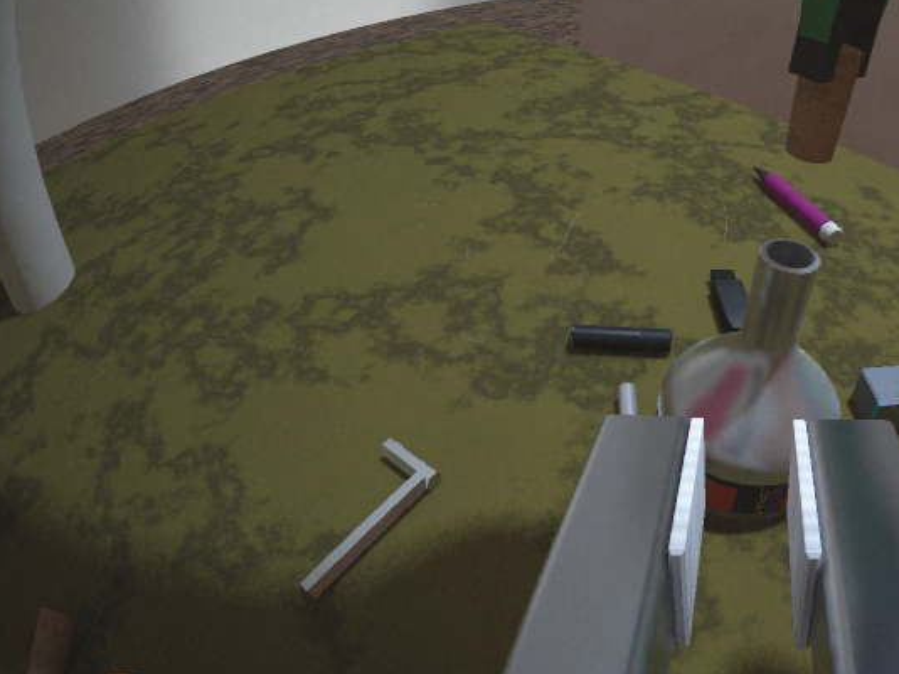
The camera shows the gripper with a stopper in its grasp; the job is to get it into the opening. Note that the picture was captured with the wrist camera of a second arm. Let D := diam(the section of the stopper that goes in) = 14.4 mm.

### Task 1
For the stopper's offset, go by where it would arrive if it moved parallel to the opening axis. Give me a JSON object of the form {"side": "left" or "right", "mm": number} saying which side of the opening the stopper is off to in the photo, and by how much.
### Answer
{"side": "left", "mm": 1.8}

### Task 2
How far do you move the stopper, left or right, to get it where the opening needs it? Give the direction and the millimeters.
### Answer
1.8 mm right

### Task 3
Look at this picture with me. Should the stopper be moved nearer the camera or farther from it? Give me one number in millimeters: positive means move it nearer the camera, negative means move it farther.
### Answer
-2.8 mm
